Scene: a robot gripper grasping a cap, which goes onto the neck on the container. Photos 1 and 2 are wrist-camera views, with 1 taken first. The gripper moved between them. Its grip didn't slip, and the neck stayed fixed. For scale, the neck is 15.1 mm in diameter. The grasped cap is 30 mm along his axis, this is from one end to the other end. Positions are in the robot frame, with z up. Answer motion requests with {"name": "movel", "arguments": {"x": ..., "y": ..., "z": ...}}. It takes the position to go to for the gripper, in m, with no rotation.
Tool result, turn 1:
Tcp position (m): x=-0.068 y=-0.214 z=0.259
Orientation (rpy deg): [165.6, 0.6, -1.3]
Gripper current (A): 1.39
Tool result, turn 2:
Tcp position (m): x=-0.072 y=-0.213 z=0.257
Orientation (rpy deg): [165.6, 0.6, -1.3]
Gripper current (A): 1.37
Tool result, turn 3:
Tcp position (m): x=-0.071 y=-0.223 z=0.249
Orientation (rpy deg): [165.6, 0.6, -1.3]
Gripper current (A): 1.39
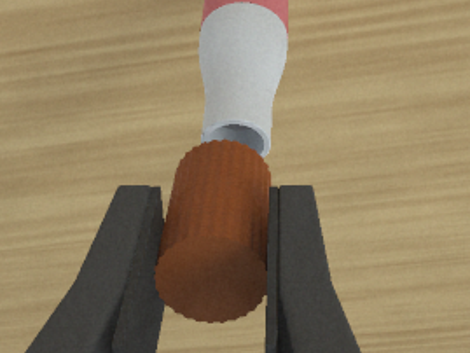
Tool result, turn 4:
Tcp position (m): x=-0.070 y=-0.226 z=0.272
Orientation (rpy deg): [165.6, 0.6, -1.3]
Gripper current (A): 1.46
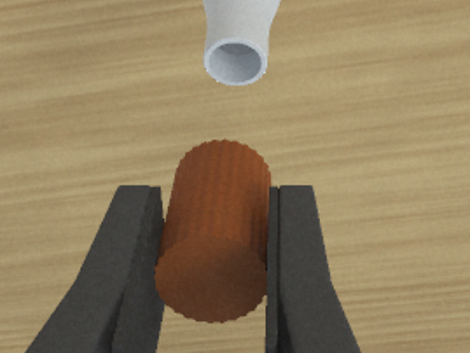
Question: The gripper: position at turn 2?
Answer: x=-0.072 y=-0.213 z=0.257

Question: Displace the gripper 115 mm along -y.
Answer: {"name": "movel", "arguments": {"x": -0.070, "y": -0.341, "z": 0.272}}
